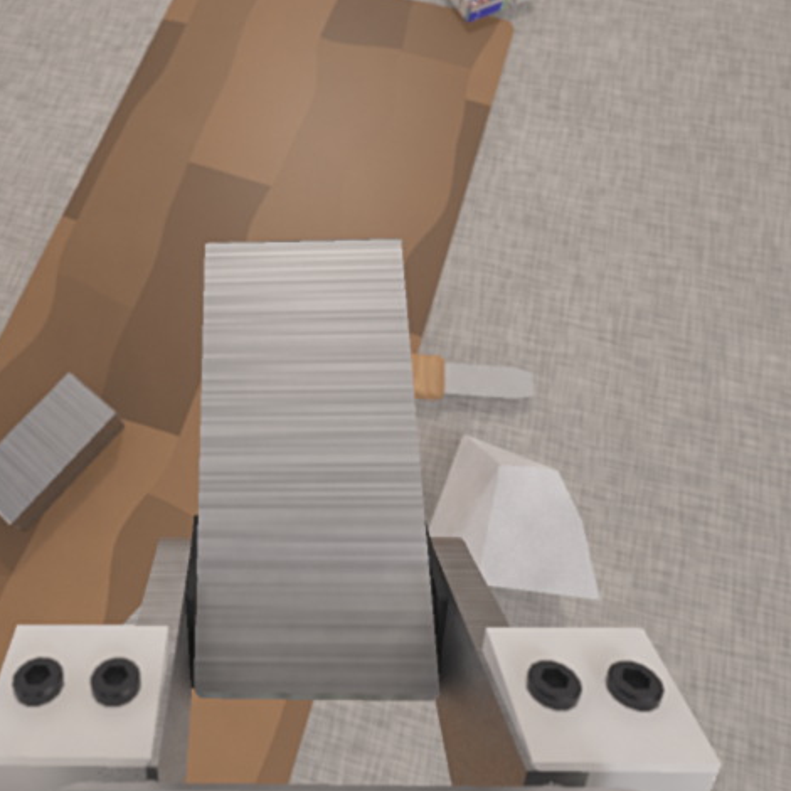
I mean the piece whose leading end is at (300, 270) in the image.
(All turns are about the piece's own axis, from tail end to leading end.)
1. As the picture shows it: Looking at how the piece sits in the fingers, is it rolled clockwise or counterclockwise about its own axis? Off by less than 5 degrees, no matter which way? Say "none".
none
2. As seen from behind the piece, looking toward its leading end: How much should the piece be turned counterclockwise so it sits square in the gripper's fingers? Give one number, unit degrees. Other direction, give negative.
-2
